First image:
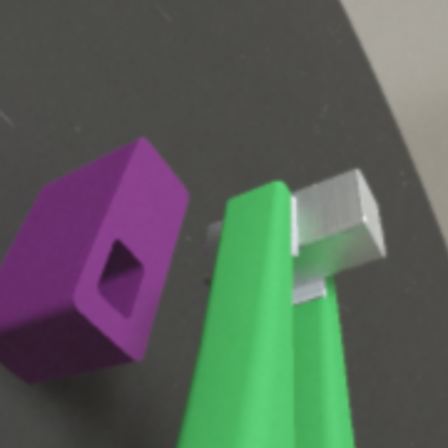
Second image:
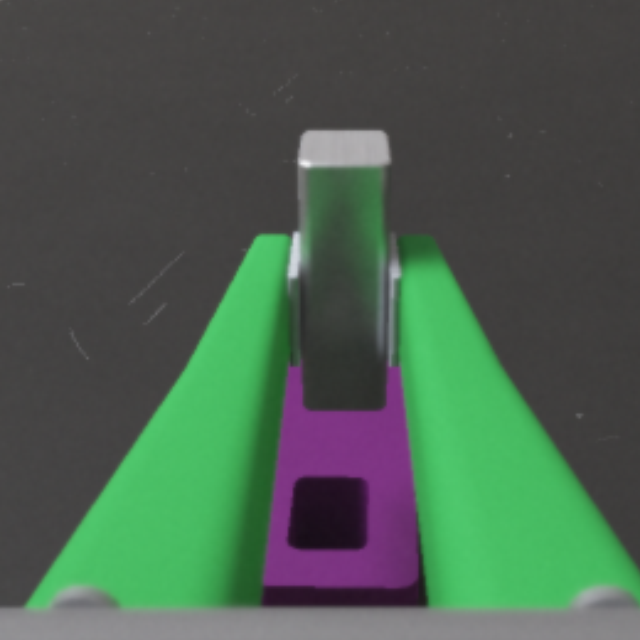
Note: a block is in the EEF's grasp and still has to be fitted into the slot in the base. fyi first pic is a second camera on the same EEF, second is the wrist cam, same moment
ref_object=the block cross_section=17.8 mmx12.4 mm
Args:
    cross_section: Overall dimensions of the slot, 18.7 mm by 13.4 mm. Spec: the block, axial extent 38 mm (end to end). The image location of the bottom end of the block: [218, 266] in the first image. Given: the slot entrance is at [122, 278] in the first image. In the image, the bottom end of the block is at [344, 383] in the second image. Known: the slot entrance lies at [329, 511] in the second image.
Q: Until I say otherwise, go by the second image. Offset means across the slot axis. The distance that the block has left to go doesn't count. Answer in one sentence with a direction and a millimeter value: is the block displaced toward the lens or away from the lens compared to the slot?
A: It is displaced 3.4 mm toward the lens.
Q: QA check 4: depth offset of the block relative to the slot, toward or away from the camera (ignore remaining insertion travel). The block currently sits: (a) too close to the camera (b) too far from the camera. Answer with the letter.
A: a
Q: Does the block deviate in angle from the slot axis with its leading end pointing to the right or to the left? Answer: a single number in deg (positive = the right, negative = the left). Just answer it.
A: -1
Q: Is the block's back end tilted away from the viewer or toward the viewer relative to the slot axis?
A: away
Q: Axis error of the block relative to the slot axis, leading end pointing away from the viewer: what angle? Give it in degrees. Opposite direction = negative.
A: -5
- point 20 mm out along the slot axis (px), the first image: [184, 257]
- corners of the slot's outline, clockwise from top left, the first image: [116, 235], [146, 267], [128, 322], [95, 290]
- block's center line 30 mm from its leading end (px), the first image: [338, 223]
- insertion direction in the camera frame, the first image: [-0.88, 0.25, 0.41]
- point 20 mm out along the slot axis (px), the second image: [327, 415]
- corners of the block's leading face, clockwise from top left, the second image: [306, 356], [382, 356], [387, 412], [302, 412]
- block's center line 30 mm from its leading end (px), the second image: [344, 197]
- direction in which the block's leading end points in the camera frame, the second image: [0.00, 0.92, 0.40]
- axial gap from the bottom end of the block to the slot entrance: 28.5 mm
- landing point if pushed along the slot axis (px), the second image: [346, 524]
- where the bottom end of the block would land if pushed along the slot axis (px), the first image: [126, 295]
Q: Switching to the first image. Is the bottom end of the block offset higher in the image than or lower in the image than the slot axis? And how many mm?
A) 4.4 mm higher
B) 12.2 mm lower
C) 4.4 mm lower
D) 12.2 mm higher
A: C
